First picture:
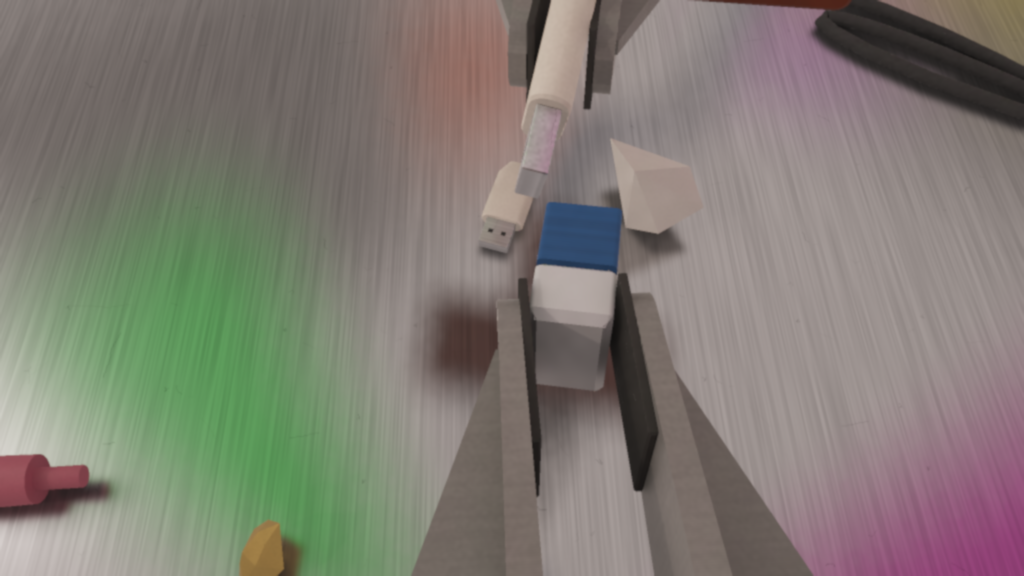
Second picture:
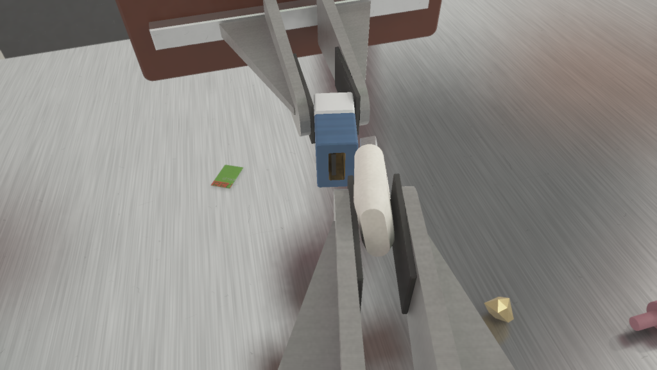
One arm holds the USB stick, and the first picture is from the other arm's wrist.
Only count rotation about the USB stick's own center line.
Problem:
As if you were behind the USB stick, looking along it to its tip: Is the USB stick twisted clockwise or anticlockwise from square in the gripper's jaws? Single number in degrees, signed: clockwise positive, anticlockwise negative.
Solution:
-10
